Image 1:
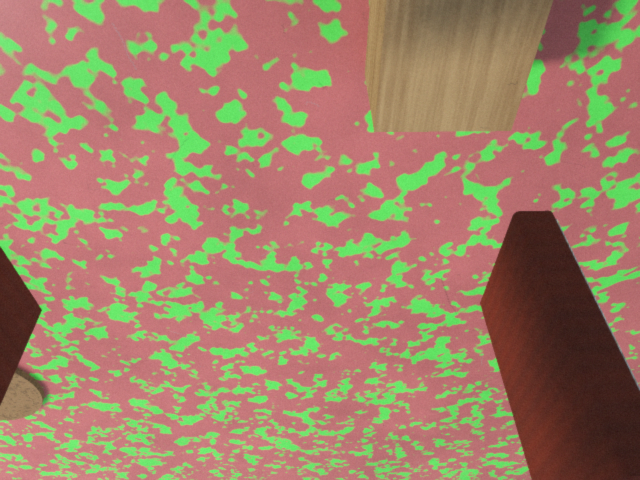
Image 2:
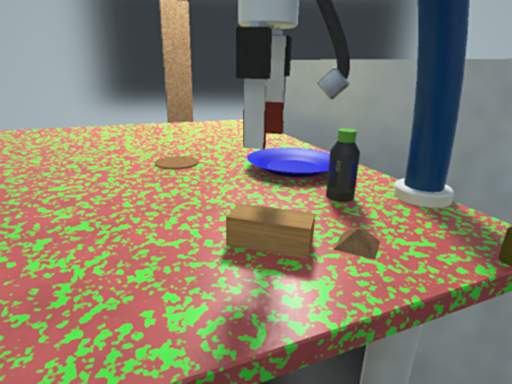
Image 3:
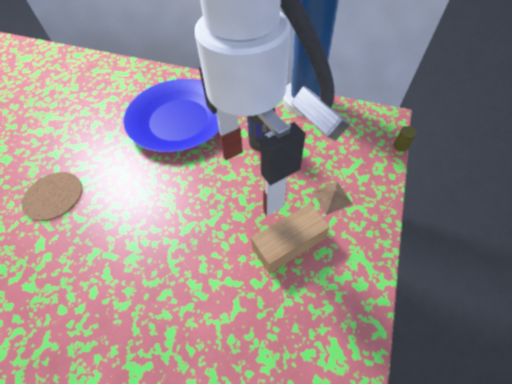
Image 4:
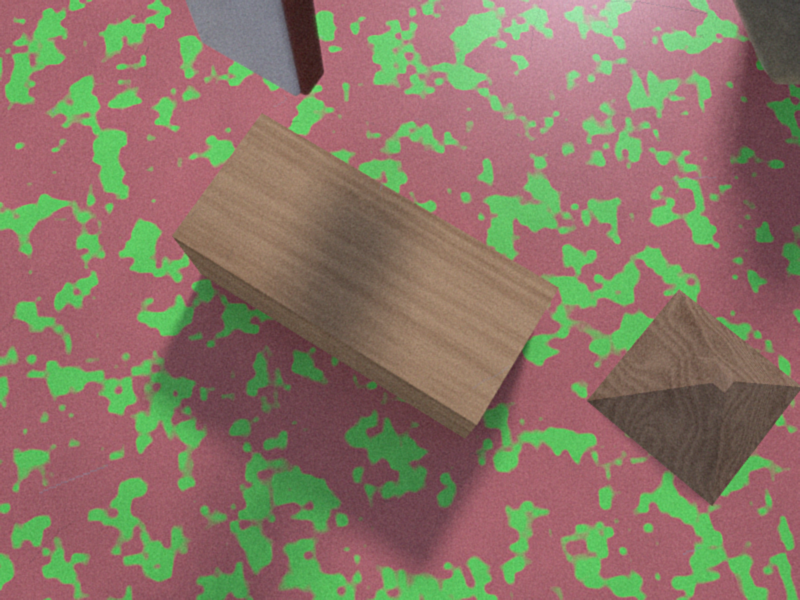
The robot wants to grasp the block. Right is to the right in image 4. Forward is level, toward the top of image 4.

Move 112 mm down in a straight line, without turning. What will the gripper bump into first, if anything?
The block
